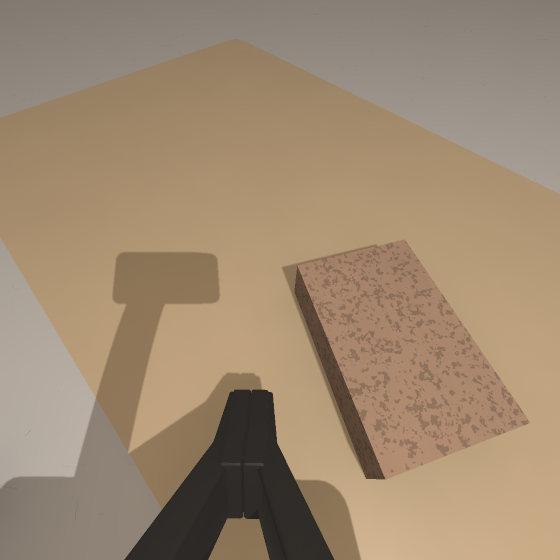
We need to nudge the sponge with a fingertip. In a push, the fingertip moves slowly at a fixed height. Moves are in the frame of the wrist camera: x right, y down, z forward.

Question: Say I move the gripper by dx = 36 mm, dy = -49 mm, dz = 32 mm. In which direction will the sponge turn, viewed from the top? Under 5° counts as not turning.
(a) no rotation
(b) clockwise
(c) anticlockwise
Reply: b
